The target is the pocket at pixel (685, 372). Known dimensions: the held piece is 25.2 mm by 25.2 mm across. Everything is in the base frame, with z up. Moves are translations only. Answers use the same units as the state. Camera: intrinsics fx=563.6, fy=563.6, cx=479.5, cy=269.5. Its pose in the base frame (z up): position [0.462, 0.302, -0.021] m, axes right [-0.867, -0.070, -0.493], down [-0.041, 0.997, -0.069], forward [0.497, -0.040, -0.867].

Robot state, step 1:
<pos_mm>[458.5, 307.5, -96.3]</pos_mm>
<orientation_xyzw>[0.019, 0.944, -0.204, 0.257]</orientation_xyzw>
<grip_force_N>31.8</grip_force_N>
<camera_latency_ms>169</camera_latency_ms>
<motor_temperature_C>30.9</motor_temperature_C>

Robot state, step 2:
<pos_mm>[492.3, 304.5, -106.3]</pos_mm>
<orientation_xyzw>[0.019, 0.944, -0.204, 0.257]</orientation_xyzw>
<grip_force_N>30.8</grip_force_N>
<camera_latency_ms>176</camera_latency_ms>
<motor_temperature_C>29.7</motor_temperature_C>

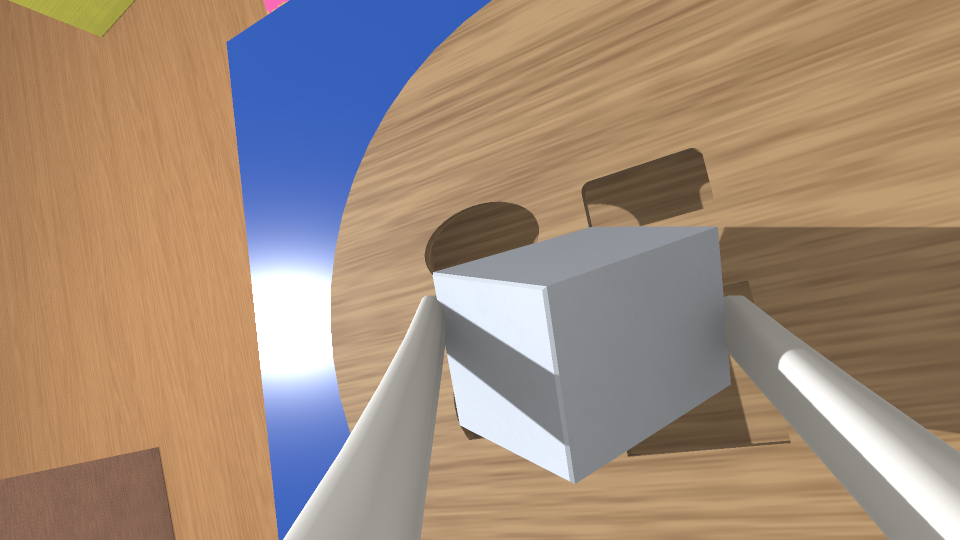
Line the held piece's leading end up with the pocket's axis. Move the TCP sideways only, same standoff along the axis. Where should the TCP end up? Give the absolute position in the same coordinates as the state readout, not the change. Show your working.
Now at [492.3, 304.5, -106.3]
Move by [-2.4, 13.8, 0.0]
x: 492.3 - 2.4 = 489.9
y: 304.5 + 13.8 = 318.3
z: -106.3 + 0.0 = -106.3
Answer: [489.9, 318.3, -106.3]
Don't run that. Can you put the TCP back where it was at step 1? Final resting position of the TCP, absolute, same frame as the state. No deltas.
[458.5, 307.5, -96.3]
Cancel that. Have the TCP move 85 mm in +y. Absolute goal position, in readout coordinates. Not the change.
[492.3, 389.5, -106.3]
